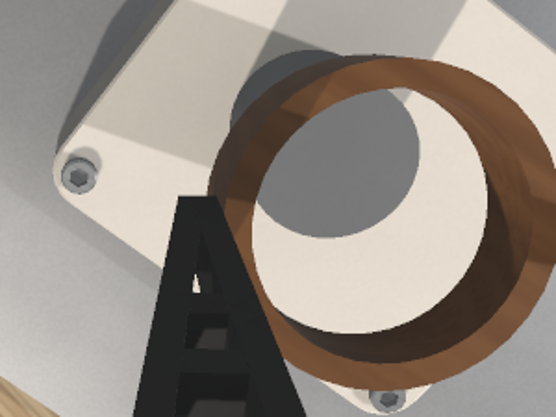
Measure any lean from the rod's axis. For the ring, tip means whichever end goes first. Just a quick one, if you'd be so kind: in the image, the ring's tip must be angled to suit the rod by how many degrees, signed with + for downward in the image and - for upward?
-9°
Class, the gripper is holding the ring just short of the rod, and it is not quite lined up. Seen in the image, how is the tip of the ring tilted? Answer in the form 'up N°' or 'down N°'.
down 9°
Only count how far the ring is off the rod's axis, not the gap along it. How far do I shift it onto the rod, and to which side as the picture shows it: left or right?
1 mm to the right
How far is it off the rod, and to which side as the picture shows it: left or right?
1 mm to the left
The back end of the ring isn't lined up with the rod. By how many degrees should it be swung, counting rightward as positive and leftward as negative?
-5°
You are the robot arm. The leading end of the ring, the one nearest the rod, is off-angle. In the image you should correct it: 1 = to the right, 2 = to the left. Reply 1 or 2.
1
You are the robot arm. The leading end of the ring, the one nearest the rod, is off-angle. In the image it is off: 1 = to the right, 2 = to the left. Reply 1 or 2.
2
